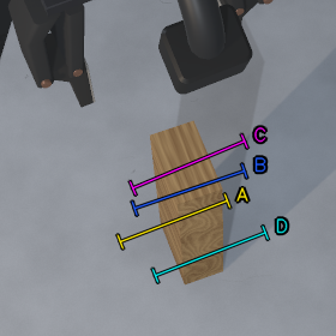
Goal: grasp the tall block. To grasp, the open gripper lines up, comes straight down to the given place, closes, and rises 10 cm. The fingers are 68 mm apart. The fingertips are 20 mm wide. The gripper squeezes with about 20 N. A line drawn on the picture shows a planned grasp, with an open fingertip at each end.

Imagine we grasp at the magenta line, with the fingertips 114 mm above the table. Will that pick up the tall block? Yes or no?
Yes
